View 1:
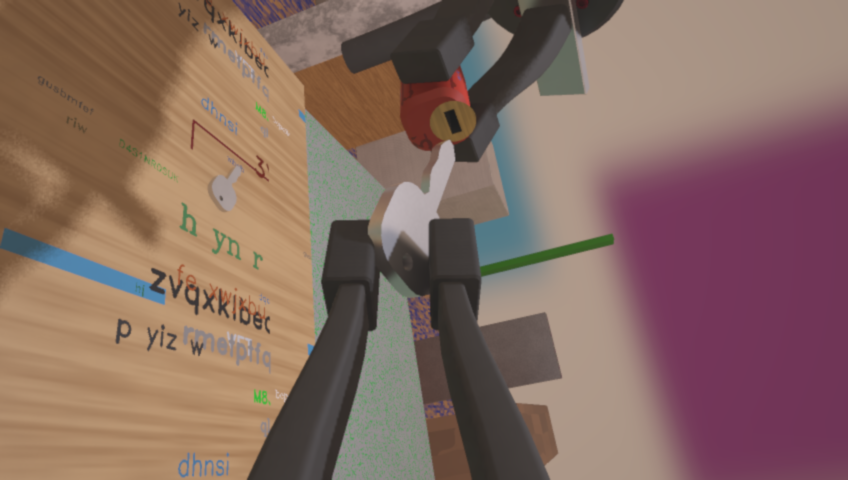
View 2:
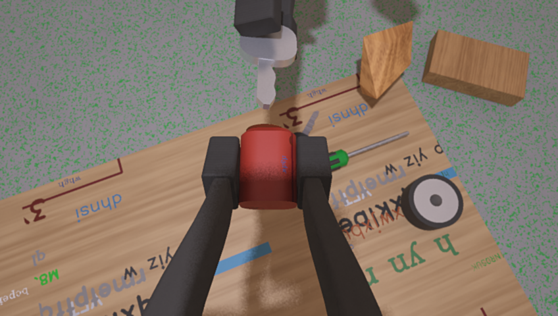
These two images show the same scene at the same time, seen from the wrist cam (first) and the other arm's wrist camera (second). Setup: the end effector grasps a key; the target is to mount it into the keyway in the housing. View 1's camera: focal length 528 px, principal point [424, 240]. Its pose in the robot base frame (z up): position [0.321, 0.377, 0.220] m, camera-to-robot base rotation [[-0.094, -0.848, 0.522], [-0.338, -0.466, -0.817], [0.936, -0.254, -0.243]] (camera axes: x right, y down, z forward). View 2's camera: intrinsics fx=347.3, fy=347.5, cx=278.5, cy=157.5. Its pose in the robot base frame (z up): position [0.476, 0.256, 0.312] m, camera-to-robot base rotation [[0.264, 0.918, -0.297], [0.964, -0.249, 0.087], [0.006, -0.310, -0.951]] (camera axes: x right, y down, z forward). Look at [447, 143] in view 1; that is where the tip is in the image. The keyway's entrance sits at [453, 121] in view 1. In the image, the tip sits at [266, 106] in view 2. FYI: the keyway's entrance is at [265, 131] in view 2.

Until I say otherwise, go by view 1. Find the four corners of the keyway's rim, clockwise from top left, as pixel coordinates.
[443, 112], [454, 108], [462, 131], [452, 134]

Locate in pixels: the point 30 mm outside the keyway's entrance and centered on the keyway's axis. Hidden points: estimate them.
[460, 184]

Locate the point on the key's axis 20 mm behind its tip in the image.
[428, 192]

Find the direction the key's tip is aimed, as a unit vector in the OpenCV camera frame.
[0.27, -0.74, 0.62]

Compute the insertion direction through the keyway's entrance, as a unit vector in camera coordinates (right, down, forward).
[-0.03, -0.69, 0.73]

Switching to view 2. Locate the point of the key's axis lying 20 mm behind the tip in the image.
[267, 69]

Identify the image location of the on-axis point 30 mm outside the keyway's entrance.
[266, 56]

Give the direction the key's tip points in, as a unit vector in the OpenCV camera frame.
[0.00, 0.82, -0.57]

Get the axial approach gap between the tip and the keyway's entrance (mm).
10.4 mm

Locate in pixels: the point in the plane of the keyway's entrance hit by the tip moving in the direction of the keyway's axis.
[265, 133]

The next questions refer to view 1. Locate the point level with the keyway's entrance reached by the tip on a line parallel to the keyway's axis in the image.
[445, 124]

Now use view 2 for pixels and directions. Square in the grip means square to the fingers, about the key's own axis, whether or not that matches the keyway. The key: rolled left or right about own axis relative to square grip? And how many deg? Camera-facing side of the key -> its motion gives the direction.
right, 30°

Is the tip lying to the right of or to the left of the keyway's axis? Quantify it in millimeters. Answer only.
right, 0.2 mm

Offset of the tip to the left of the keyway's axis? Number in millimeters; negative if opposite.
-0.2

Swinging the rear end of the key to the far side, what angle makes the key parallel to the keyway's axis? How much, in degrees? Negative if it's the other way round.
-18

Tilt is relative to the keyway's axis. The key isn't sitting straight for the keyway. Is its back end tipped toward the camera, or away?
Away

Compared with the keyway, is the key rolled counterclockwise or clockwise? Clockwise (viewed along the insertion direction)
counterclockwise

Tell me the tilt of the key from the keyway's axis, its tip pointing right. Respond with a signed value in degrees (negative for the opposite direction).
-1

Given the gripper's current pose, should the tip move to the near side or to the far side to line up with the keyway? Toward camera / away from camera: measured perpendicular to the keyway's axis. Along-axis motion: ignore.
near side
